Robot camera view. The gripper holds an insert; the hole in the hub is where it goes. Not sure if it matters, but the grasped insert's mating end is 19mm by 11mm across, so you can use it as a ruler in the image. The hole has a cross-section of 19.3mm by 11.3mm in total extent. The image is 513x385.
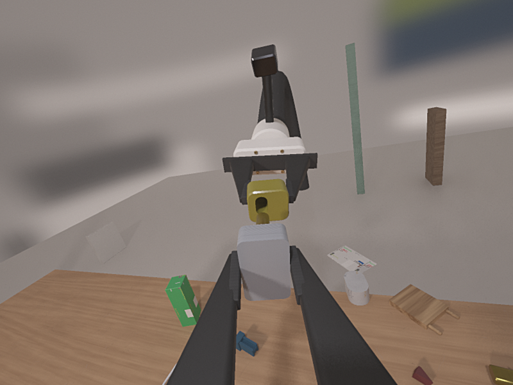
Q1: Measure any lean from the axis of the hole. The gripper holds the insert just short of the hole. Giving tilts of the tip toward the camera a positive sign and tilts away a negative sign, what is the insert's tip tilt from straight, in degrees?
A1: -3°

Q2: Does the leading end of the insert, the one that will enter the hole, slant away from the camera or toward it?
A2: away

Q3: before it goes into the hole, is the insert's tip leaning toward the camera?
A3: no

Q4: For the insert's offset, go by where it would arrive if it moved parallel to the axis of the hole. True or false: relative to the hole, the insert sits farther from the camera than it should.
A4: True

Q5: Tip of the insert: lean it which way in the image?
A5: Left

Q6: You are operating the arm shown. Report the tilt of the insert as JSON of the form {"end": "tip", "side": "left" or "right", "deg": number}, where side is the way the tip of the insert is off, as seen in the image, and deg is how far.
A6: {"end": "tip", "side": "right", "deg": 2}
